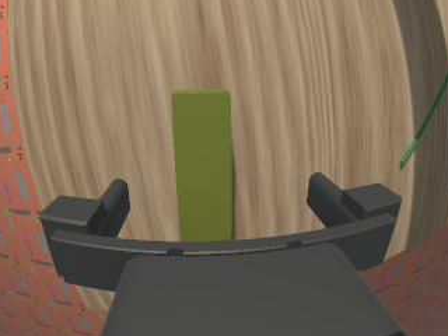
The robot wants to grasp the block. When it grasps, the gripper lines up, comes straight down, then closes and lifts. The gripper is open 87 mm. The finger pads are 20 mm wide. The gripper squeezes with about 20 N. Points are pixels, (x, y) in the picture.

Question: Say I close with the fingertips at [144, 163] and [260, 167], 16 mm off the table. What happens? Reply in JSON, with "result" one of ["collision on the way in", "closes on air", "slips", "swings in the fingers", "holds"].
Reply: {"result": "holds"}
